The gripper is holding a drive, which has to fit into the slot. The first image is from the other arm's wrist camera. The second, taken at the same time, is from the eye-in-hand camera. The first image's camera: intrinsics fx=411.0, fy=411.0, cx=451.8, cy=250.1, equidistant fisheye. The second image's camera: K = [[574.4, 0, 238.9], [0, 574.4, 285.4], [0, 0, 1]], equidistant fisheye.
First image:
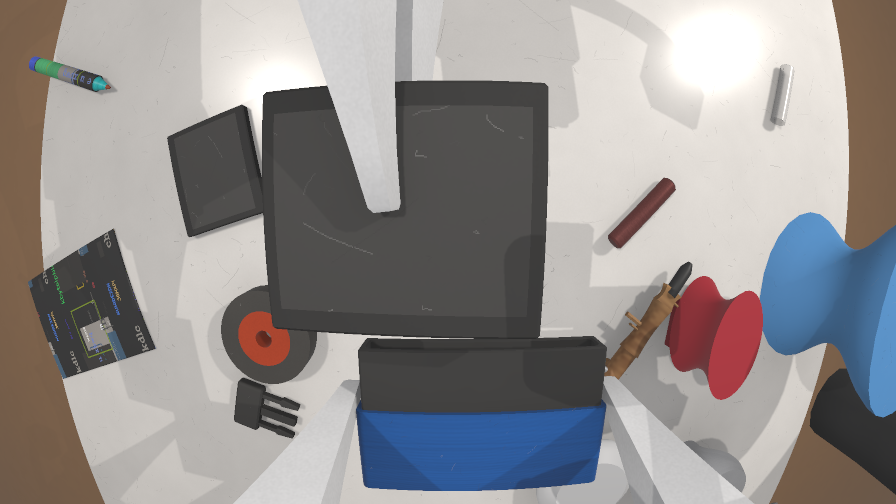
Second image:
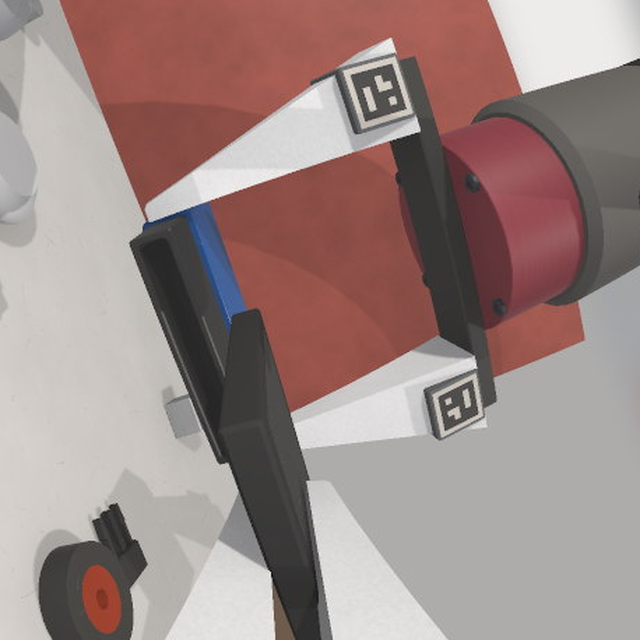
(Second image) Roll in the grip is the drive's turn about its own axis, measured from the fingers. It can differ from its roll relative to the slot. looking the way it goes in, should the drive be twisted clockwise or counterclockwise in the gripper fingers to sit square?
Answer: clockwise

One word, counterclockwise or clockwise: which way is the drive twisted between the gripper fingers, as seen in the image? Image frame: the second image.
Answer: counterclockwise

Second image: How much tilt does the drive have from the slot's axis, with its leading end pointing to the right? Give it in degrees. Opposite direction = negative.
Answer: -5

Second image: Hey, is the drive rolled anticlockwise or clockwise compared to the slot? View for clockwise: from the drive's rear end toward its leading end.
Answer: clockwise

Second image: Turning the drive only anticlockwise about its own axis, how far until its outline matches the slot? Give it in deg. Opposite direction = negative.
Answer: 2

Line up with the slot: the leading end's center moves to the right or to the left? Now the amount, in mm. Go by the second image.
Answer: left, 23 mm

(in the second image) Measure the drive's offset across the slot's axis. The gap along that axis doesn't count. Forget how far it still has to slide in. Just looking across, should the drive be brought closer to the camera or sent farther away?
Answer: closer

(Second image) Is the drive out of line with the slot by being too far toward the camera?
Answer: No

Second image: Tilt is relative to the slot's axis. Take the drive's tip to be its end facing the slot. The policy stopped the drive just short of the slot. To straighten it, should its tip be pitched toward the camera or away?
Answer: Its tip should be pitched toward the camera.

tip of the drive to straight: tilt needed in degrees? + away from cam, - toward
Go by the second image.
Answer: -4°
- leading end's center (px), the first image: [401, 332]
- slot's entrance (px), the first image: [483, 344]
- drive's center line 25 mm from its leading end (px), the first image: [398, 212]
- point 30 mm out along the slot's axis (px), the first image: [485, 223]
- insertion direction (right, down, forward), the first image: [0.00, 1.00, 0.08]
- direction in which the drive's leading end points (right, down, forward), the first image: [-0.01, 0.98, 0.18]
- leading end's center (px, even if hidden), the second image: [279, 424]
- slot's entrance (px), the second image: [195, 356]
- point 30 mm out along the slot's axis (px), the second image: [165, 421]
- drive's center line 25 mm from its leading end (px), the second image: [284, 486]
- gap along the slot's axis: 8 mm
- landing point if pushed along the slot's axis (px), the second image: [281, 408]
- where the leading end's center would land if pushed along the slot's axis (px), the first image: [402, 365]

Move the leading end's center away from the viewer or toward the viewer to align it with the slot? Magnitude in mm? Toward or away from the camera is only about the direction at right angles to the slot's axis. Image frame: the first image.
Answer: away, 15 mm

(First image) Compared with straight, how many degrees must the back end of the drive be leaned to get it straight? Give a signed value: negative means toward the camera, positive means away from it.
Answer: +6°

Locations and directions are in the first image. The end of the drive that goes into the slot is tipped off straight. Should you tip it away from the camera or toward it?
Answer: toward
